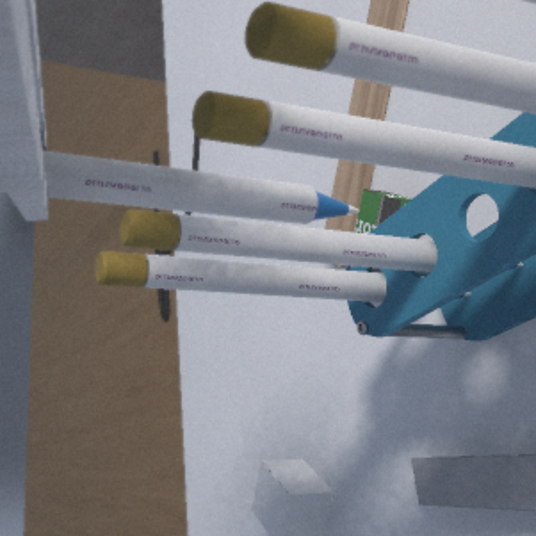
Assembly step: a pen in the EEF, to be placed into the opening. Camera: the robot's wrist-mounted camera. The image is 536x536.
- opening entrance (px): (477, 217)
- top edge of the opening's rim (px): (480, 192)
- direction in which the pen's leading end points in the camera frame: [0.94, 0.11, 0.33]
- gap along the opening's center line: 42.3 mm
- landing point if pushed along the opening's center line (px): (477, 225)

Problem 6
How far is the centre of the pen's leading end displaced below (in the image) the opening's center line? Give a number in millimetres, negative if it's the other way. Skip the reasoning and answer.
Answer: 2.3

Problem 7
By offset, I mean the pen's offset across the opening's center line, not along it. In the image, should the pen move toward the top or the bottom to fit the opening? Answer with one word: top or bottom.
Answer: top
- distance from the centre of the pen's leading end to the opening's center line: 2.3 mm
